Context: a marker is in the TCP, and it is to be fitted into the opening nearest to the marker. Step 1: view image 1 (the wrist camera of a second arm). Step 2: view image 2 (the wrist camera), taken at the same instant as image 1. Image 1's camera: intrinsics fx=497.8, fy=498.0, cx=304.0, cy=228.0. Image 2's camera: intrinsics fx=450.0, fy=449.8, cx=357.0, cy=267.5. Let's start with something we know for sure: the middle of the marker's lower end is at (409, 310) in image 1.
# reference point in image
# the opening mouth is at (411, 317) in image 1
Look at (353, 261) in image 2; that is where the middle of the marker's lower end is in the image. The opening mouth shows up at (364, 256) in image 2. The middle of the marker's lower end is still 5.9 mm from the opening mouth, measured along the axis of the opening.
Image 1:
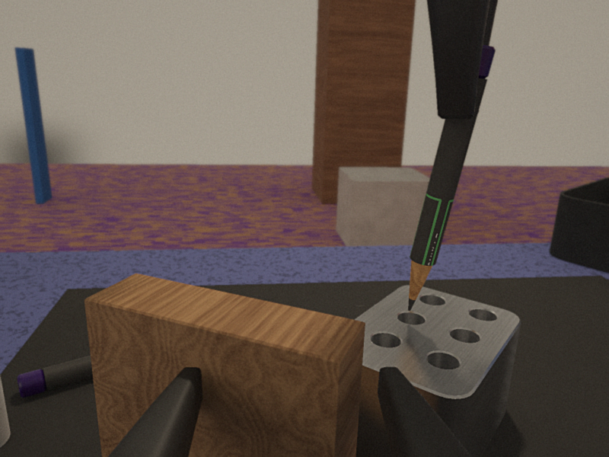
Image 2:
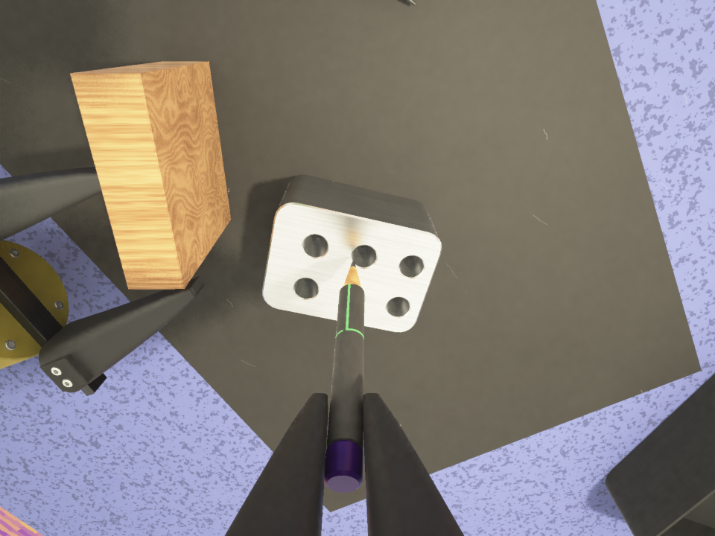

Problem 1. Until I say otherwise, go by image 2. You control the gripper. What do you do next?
Tilt the marker's back end 8 deg toward the viewer, pivoting on its leading end. Shift the marker 5.3 mm to the right. Then push it straight in.
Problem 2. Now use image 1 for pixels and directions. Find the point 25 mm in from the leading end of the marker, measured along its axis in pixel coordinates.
(423, 259)
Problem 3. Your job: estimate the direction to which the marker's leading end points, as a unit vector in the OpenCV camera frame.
[-0.15, 0.92, 0.37]
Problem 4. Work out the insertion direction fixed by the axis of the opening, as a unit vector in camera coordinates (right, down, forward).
[-0.03, 0.95, 0.30]
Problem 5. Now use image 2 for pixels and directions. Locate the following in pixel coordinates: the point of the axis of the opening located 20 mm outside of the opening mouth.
(365, 276)
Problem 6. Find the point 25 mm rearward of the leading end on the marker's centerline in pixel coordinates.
(351, 294)
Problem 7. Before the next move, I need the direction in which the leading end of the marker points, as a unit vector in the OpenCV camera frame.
[0.02, -0.58, 0.81]
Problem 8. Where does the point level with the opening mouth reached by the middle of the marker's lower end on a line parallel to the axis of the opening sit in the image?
(353, 256)
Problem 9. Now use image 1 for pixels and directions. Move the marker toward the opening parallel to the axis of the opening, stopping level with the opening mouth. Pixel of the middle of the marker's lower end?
(408, 322)
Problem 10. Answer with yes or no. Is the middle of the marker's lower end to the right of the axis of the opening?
No
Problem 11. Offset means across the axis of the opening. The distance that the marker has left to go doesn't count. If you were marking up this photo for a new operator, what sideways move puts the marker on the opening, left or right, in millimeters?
Right, 1.2 mm
